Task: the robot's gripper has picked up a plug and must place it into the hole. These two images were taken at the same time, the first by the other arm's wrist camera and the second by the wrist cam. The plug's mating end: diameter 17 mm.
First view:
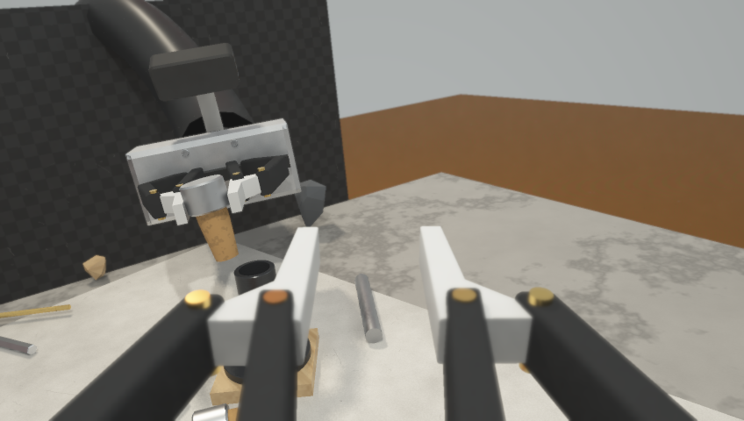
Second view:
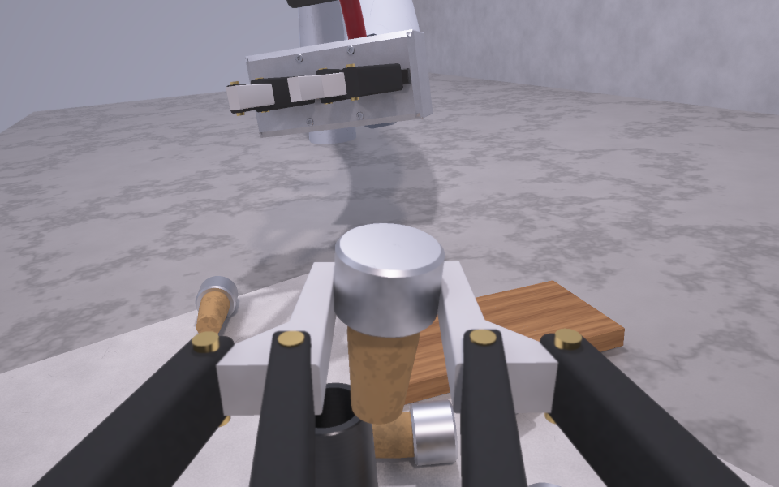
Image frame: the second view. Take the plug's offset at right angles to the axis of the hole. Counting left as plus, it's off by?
-12.8 mm

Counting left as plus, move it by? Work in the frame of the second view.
12.8 mm

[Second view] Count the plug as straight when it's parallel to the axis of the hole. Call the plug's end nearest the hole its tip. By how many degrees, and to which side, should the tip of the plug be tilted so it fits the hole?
7° to the right

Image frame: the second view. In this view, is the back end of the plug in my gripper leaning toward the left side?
No

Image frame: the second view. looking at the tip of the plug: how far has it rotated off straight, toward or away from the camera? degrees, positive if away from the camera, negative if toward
+7°

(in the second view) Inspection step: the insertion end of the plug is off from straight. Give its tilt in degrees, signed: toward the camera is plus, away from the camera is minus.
-7°

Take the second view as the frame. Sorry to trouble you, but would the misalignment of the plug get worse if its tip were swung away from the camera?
Yes

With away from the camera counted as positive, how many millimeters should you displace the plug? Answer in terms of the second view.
10.5 mm

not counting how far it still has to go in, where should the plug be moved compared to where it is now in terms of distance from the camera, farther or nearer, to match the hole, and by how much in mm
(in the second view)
farther, 10.5 mm

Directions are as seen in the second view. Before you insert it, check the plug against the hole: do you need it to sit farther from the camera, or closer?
Farther
